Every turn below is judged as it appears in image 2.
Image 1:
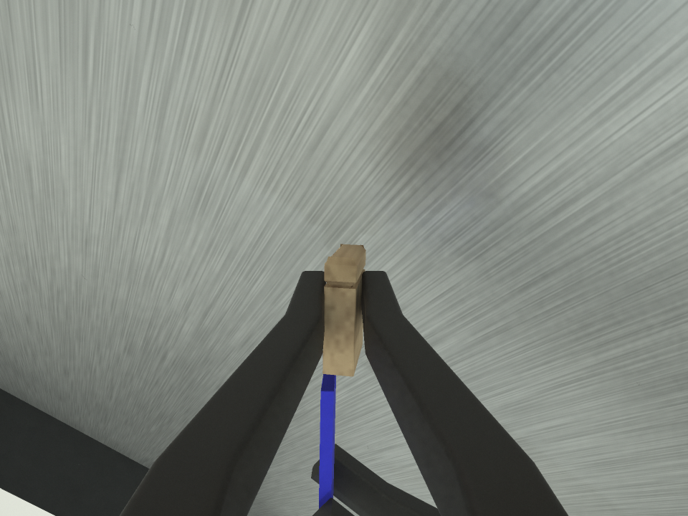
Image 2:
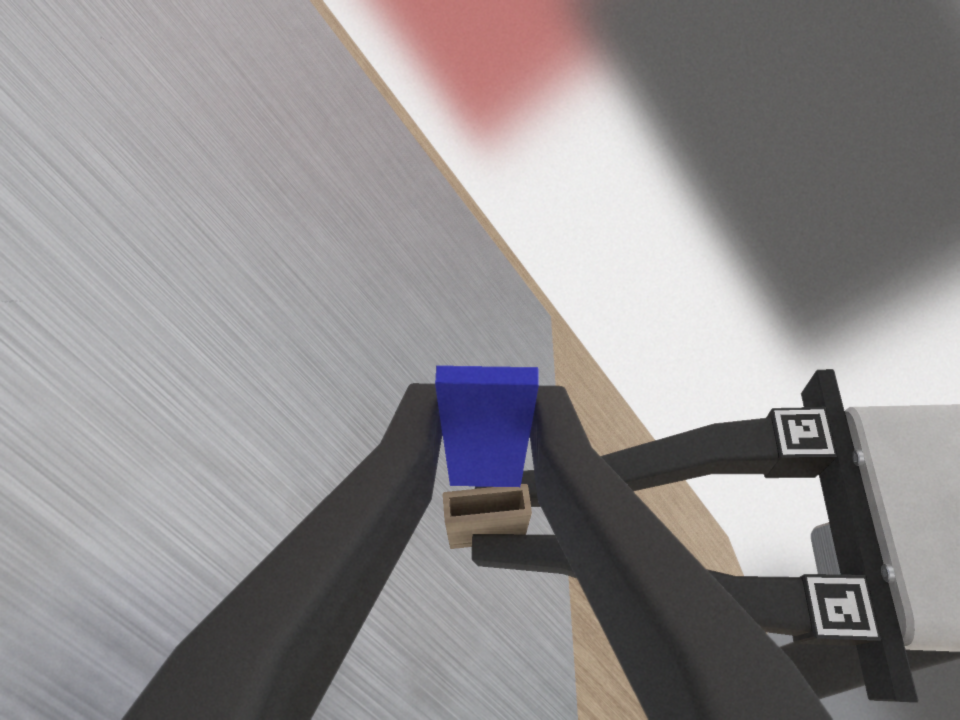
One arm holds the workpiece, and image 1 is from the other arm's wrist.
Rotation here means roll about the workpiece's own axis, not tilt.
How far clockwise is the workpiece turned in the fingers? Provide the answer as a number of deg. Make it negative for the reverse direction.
0.0

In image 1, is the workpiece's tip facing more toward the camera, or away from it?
Toward
